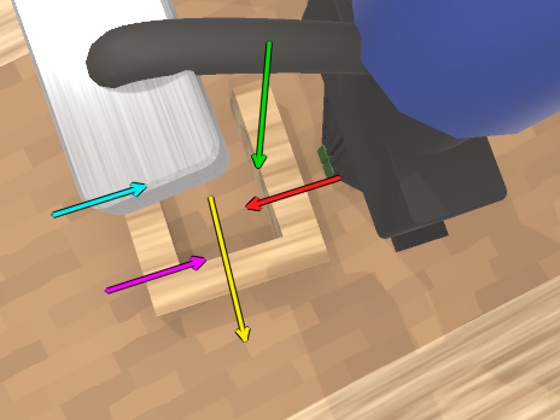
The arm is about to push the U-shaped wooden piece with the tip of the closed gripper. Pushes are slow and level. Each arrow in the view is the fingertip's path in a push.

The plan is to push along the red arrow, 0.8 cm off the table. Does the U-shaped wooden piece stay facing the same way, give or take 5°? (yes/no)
yes
